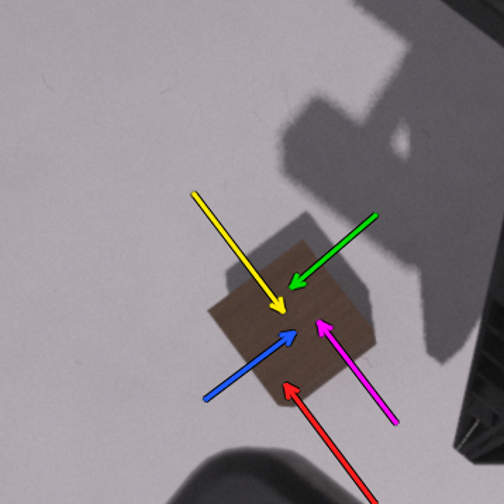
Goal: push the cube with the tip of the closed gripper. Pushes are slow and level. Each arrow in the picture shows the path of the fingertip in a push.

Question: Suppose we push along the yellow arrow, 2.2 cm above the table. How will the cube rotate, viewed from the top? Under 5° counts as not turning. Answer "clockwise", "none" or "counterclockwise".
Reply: none
